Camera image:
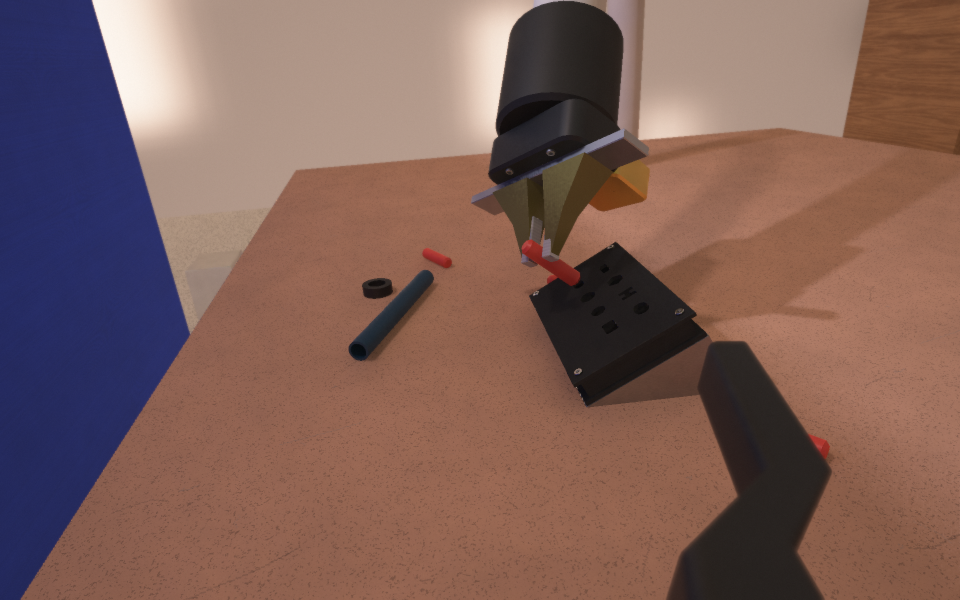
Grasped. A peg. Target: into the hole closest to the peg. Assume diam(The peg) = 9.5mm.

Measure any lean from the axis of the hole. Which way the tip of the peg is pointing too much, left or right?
It points too much to the right.
